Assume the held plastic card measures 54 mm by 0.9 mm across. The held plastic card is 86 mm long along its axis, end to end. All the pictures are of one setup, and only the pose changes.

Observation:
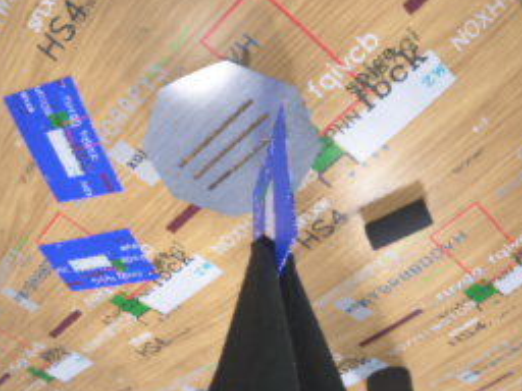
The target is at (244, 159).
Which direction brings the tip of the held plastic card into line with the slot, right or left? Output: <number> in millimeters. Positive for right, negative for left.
-11.5
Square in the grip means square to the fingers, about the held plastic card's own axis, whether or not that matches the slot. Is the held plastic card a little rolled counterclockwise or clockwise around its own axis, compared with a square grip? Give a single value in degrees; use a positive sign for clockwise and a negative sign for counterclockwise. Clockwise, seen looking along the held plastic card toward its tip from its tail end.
-30.5
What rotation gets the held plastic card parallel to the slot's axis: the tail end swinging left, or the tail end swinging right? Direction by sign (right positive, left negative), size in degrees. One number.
-1.4
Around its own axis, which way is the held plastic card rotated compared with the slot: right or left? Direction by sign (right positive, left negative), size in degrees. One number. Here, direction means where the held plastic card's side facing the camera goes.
-30.5
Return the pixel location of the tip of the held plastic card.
(267, 150)
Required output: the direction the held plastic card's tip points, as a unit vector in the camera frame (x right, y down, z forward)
[0.02, -0.52, 0.86]

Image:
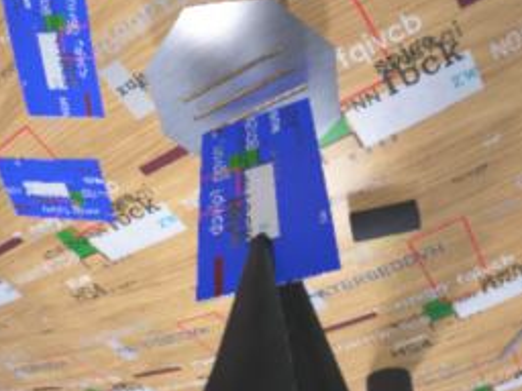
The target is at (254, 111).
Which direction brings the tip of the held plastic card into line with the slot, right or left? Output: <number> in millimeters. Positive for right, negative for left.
-0.2
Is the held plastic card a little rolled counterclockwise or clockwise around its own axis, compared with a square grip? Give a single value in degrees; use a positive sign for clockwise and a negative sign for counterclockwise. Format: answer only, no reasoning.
22.9
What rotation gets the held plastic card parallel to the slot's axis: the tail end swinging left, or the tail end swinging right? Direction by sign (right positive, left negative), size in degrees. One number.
-8.2
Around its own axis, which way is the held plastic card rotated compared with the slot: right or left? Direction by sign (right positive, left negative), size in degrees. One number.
7.7
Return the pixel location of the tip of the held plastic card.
(253, 116)
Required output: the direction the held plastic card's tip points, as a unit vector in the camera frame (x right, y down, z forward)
[-0.03, -0.71, 0.71]

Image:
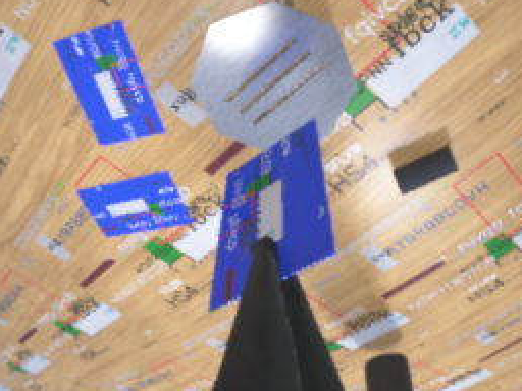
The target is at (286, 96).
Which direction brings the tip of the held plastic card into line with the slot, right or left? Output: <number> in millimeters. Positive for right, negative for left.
7.4
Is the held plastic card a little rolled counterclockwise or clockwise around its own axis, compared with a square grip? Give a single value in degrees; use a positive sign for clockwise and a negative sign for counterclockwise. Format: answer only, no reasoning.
7.0
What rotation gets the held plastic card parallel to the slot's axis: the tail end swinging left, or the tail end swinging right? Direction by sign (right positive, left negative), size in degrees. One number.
-1.9
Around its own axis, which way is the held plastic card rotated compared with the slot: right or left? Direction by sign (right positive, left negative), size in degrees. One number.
7.0
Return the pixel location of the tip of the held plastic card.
(269, 147)
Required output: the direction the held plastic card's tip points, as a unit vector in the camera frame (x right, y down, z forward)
[0.05, -0.52, 0.85]

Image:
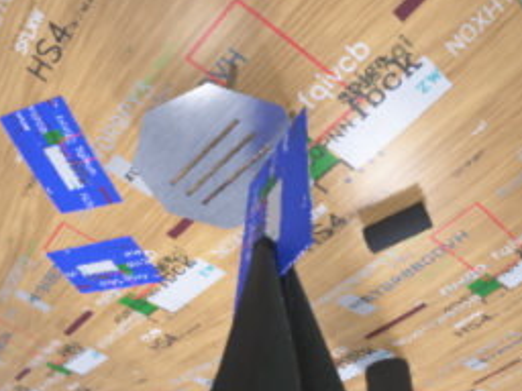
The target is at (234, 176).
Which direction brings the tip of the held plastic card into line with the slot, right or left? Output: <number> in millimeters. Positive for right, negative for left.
-20.1
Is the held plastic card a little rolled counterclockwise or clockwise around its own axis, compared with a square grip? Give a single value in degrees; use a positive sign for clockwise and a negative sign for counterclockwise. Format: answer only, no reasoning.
-15.9
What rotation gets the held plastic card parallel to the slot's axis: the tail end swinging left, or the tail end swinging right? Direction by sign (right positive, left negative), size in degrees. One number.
1.6
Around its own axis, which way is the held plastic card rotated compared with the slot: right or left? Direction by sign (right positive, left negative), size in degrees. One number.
-13.2
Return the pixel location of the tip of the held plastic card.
(276, 147)
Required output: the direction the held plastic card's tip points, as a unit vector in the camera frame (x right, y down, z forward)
[0.09, -0.53, 0.84]

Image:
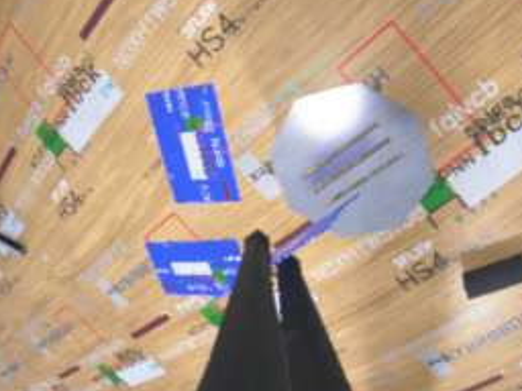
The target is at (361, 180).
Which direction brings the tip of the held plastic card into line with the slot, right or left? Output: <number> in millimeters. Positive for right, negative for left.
15.2
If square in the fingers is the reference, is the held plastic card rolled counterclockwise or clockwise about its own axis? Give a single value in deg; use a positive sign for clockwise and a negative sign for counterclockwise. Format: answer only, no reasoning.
4.8
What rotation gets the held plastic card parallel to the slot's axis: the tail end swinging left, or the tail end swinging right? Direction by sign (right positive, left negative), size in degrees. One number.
6.4
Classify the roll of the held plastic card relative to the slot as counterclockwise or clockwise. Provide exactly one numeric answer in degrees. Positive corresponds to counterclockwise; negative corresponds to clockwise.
0.5
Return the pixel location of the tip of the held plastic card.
(318, 222)
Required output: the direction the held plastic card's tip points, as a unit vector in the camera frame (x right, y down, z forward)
[0.37, -0.01, 0.93]

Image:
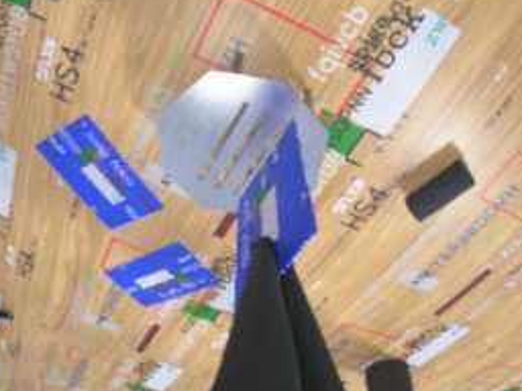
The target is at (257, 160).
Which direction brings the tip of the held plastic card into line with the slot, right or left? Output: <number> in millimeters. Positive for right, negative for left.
-4.1
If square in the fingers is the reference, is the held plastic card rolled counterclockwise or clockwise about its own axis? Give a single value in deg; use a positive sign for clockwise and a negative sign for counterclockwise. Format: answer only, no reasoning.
-14.7
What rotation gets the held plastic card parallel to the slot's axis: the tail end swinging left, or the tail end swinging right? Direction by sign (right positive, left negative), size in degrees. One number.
-4.0
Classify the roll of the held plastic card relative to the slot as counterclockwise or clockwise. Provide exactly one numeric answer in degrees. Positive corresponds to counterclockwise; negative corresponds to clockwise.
-0.7
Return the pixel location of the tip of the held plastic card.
(265, 161)
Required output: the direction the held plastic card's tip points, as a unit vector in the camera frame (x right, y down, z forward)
[0.02, -0.44, 0.90]
